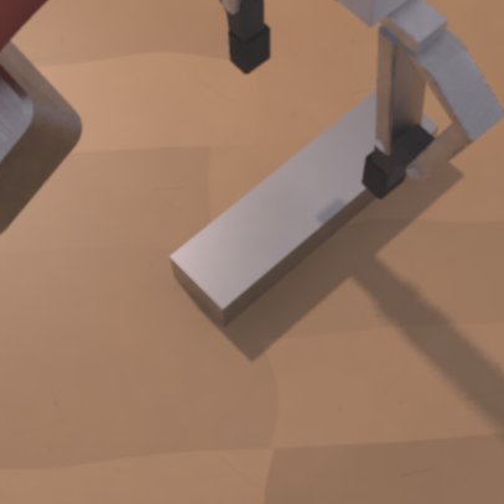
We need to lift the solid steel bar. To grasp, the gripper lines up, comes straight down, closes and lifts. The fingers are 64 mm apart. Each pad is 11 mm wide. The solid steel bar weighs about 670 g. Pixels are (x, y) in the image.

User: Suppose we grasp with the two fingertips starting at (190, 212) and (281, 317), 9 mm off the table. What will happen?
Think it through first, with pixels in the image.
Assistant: Way in: clear.
The fingers overlap it by 11 mm from their tips.
Width at the pads: 33 mm
Once gripped, the pads press on it about 5° from head-on.
Weight: about 670 g
Center of mass: (308, 200), 44 mm horizontally from the middle of where it's gripped
That's more twist than the pads can resist.
Answer: It swings in the fingers, since they grip too far from its center of mass.
